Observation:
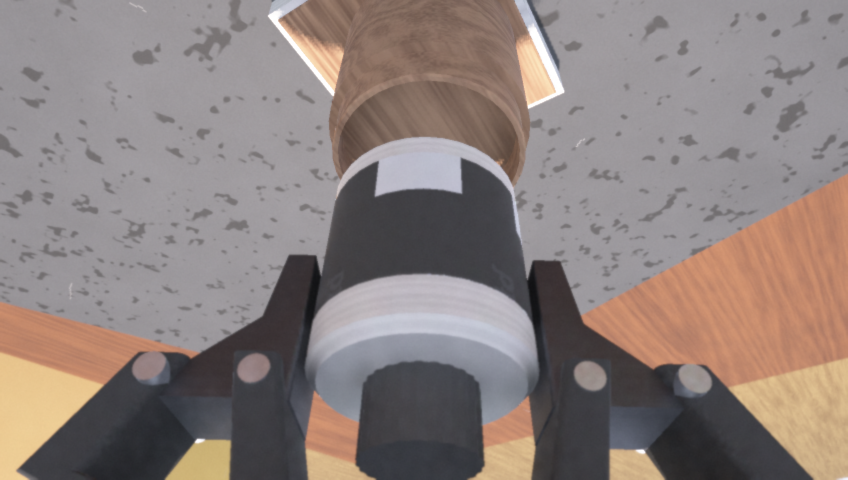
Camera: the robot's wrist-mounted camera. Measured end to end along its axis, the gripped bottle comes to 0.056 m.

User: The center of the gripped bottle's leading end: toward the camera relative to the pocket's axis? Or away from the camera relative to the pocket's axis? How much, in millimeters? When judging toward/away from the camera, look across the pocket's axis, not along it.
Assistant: Away, 2 mm

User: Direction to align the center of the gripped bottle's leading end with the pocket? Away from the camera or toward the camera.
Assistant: Toward

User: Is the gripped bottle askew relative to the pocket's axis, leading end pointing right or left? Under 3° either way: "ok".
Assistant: ok

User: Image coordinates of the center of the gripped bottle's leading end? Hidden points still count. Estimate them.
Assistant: (425, 202)

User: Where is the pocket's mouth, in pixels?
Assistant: (428, 161)

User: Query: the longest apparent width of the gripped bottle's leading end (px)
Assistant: 158 px

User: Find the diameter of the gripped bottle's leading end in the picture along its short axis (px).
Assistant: 114 px

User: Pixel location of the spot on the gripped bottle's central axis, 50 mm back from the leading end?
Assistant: (420, 426)

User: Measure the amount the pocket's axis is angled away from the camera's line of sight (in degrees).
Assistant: 39.2°

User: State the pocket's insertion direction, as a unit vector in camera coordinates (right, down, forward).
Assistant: [0.02, -0.74, 0.67]

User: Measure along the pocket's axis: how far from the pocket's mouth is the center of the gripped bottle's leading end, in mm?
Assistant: 12 mm

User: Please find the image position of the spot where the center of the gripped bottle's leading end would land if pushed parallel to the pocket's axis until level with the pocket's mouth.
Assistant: (426, 166)
